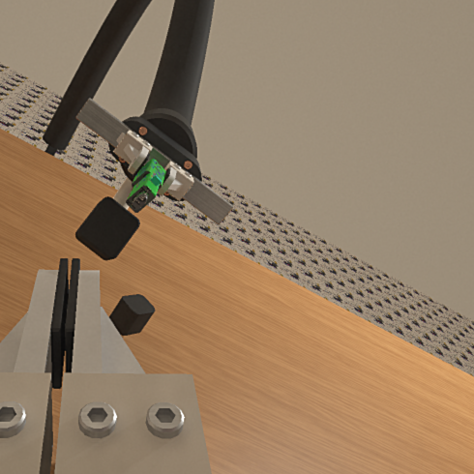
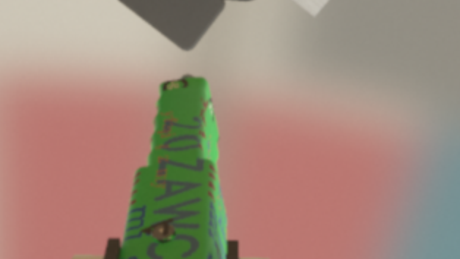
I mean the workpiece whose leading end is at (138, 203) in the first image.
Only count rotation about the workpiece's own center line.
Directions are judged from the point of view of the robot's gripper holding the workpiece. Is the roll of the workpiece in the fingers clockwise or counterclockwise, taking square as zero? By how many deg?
counterclockwise, 11 deg
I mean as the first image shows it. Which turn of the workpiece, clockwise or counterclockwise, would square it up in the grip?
counterclockwise
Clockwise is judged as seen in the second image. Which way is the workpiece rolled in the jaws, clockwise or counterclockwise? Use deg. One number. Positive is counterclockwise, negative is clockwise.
11
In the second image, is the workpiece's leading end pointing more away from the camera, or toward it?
away
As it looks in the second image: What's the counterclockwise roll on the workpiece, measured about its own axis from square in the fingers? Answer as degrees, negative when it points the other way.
11
